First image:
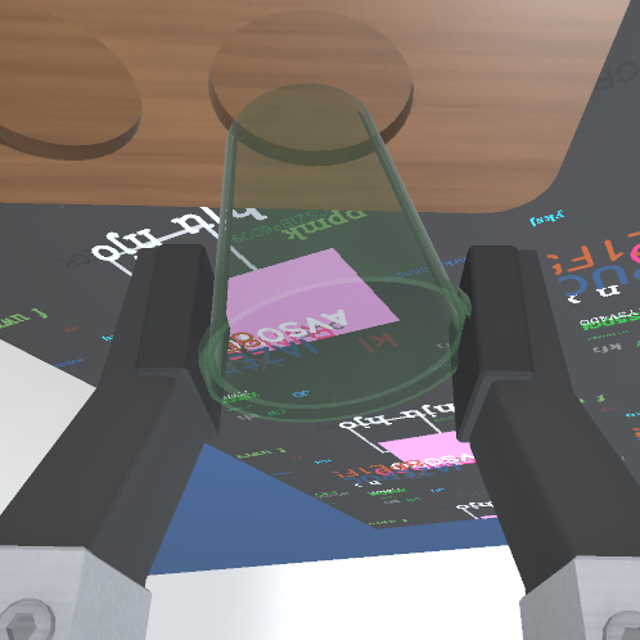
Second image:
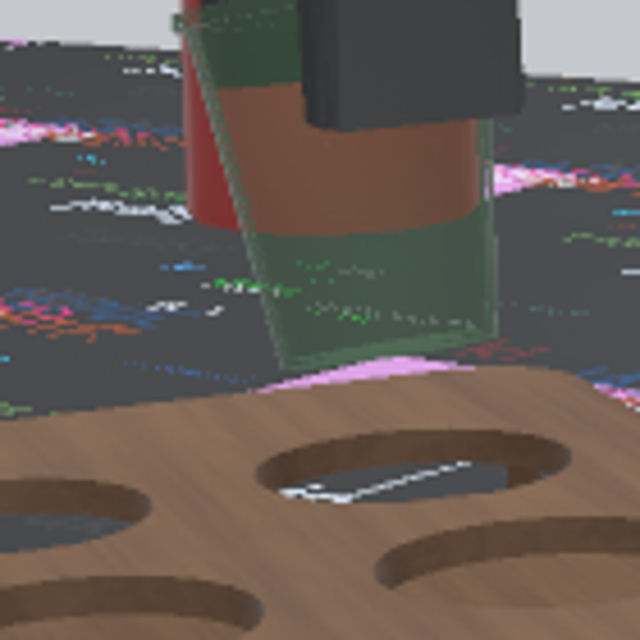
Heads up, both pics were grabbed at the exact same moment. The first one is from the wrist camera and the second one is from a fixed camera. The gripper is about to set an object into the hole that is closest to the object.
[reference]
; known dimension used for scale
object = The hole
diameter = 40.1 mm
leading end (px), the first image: (301, 143)
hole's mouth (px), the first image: (311, 97)
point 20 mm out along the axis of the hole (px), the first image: (306, 175)
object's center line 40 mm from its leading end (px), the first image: (335, 328)
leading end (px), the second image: (390, 353)
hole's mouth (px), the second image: (413, 464)
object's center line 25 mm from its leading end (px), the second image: (359, 154)
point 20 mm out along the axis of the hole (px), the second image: (404, 307)
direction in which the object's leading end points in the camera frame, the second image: [0.16, 0.99, -0.04]
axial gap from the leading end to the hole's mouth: 15 mm
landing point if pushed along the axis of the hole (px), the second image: (396, 468)
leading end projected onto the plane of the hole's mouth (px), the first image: (304, 87)

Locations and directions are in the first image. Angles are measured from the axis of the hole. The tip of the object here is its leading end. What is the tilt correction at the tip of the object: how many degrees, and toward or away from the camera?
4° toward the camera

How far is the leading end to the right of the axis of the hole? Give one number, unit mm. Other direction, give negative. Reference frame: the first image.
-1

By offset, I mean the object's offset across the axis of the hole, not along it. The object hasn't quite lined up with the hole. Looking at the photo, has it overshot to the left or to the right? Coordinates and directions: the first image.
It has overshot to the left.

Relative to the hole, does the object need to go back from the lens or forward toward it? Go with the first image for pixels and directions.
Back from the lens, 2 mm.
